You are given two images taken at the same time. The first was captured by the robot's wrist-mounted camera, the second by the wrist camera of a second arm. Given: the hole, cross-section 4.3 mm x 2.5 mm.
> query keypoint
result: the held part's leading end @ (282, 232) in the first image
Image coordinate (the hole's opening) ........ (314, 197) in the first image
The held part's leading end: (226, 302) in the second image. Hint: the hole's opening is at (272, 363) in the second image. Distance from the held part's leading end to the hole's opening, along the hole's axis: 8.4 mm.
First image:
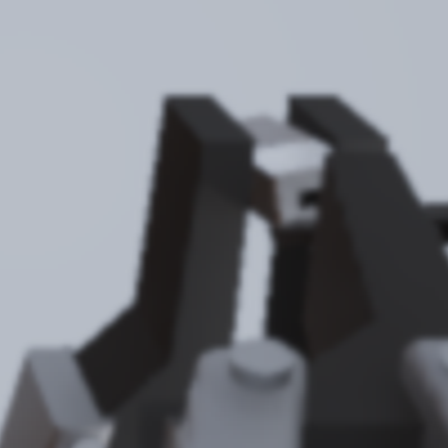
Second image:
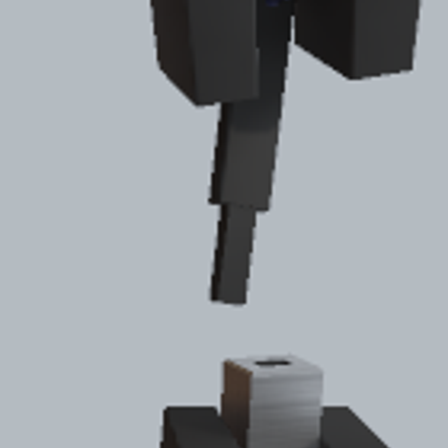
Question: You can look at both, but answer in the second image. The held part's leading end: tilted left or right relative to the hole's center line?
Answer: Left
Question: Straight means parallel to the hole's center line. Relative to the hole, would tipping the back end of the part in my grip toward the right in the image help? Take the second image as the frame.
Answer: No
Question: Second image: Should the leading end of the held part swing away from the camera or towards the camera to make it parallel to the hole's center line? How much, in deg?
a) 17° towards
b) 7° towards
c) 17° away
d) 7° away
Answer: c
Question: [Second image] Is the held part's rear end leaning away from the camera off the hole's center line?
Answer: Yes
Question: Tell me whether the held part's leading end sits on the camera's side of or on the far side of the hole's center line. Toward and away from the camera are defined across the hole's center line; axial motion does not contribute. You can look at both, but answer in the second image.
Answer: Camera's side
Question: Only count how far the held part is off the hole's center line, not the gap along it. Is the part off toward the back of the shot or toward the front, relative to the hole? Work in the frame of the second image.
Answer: Toward the front
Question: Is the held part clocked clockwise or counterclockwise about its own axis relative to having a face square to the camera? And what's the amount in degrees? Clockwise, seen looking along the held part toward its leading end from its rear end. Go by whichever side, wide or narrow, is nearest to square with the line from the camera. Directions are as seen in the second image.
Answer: Unclear from this view: somewhere between 6° clockwise and 39° counterclockwise. I'd look again from closer, or from another side.
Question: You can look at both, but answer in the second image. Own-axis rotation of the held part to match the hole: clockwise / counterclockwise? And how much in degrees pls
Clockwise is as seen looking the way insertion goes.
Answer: Unclear from this view: probably between 13° clockwise and 20° counterclockwise. I'd look again from closer, or from another side.
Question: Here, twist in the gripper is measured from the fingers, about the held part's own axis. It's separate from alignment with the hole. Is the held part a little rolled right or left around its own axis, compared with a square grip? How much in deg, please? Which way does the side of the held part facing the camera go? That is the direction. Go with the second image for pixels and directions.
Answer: Unclear from this view: probably between 13° right and 47° right. A closer look or another angle would help.
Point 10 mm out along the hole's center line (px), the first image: (344, 217)
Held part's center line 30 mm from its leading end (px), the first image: (425, 224)
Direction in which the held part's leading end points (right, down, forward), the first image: [-0.30, 0.07, 0.95]
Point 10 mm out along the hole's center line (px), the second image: (277, 285)
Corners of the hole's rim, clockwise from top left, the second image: (252, 361), (283, 359), (293, 364), (261, 366)
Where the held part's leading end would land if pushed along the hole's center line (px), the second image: (223, 368)
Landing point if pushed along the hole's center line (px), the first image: (260, 215)
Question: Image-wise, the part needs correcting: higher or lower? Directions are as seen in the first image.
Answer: Higher
